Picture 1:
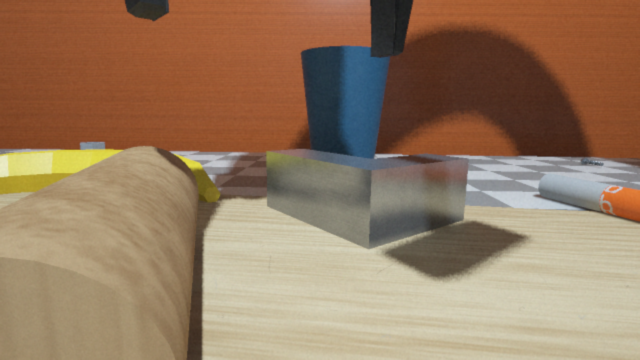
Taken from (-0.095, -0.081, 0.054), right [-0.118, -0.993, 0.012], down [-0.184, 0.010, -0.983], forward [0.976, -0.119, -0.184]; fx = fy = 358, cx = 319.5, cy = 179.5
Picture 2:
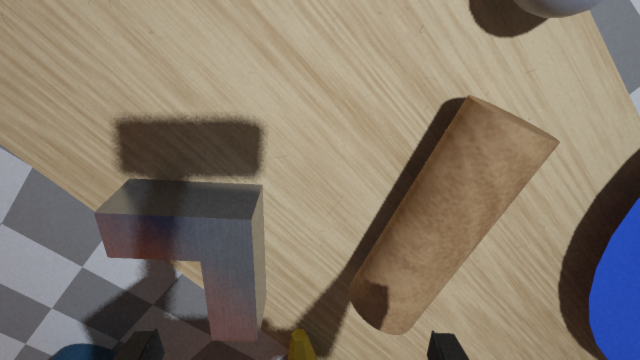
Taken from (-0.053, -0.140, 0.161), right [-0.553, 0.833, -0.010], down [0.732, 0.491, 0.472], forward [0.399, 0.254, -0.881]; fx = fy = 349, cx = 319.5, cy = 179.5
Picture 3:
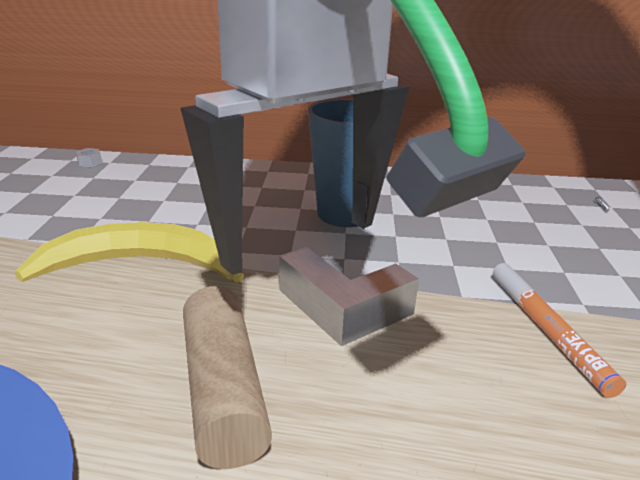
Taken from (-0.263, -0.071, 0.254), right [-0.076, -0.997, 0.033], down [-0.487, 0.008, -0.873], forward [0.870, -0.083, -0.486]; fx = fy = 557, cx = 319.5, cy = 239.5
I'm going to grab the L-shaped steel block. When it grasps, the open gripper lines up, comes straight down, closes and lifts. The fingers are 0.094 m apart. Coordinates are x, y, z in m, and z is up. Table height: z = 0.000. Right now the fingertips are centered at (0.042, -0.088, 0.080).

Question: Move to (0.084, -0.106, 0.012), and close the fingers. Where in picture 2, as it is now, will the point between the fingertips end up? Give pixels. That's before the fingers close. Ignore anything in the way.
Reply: (237, 264)

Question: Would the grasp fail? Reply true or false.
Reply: false
